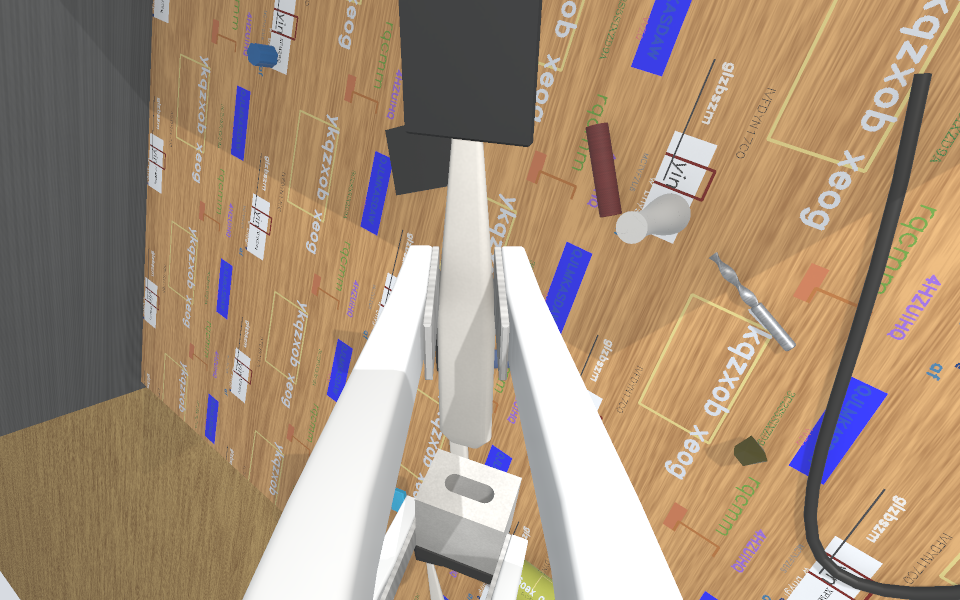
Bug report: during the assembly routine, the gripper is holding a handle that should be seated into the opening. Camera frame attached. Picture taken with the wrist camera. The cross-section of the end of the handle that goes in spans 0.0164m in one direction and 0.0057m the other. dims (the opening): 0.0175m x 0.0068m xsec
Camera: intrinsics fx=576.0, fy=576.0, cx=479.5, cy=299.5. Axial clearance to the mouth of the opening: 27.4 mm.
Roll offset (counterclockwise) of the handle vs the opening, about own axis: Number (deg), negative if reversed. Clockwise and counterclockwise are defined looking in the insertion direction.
-1
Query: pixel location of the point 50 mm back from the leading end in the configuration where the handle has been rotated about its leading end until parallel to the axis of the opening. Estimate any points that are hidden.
(474, 331)
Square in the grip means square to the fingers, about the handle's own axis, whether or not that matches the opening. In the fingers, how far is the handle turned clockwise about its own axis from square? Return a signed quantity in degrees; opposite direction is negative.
21
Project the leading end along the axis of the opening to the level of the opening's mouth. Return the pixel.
(461, 486)
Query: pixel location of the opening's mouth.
(469, 488)
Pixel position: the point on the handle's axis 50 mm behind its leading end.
(466, 301)
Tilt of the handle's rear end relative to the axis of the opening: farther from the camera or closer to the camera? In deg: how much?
farther, 13°
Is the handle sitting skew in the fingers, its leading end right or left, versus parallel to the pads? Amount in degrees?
0°
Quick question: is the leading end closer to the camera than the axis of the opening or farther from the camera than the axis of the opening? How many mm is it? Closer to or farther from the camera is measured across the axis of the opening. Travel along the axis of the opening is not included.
farther, 0.5 mm
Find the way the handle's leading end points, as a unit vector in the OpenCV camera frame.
[-0.02, 0.86, 0.51]
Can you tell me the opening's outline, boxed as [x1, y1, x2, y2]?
[444, 473, 494, 503]
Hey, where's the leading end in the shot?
(465, 441)
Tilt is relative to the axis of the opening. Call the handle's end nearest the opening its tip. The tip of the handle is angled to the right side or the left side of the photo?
It is angled to the right side.
